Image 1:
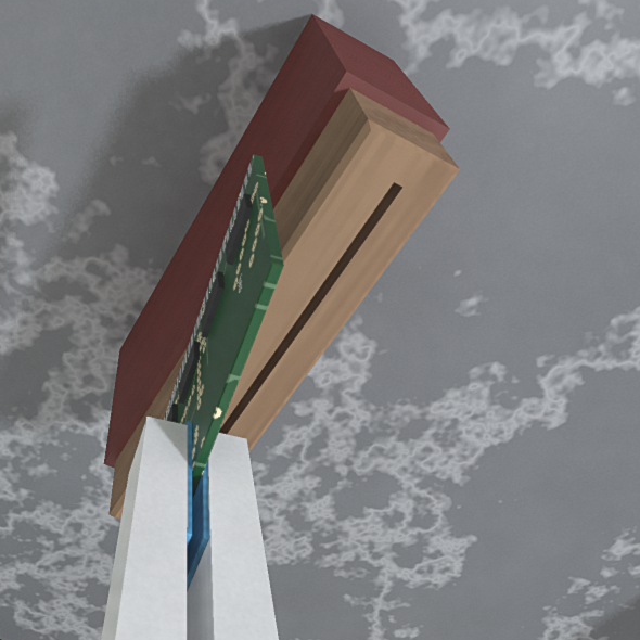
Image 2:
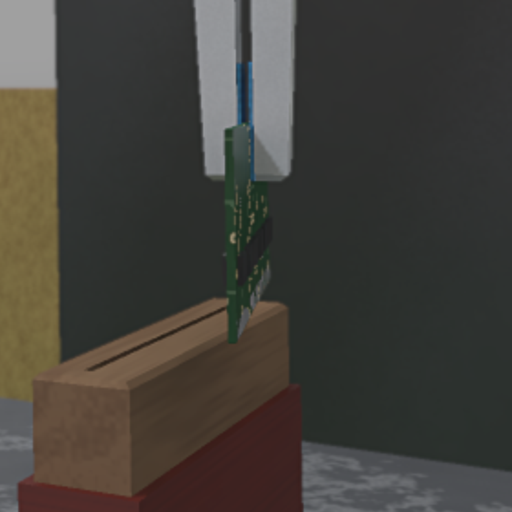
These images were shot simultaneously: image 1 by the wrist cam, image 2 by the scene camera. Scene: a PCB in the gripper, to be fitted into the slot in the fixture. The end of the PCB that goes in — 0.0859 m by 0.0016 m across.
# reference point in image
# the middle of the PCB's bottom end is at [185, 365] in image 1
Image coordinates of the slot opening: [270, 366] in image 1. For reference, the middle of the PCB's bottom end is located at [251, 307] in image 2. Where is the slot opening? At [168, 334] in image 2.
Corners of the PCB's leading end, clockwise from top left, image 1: [248, 165], [258, 168], [138, 514], [131, 513]
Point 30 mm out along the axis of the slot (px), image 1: [283, 466]
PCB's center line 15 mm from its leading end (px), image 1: [185, 413]
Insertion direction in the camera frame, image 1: [0.03, -0.55, 0.83]
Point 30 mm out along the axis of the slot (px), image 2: [165, 193]
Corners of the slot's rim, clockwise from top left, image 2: [87, 368], [223, 306], [231, 307], [96, 369]
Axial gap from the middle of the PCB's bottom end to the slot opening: 7 mm
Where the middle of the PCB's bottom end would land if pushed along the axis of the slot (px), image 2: [252, 338]
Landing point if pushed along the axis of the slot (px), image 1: [186, 346]
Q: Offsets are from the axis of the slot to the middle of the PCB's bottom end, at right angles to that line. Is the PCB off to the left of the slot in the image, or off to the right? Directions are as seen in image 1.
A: It's off to the left.
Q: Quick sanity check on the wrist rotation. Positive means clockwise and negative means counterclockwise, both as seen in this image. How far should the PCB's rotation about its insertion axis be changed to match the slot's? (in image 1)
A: 11.9°
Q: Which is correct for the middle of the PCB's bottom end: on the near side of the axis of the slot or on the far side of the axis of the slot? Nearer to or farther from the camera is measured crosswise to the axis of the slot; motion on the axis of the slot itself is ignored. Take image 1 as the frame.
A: Near side
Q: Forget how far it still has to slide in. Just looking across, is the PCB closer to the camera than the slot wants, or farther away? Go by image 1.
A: closer
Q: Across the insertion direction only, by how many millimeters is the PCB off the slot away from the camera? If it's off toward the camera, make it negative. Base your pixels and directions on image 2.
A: -2 mm
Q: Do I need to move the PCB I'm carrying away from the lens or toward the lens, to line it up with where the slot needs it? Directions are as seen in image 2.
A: I need to move it away from the lens.
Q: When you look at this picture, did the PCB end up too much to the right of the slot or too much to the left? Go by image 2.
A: right
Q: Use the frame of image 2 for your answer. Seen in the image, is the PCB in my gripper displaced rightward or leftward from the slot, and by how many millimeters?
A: Rightward, 17 mm
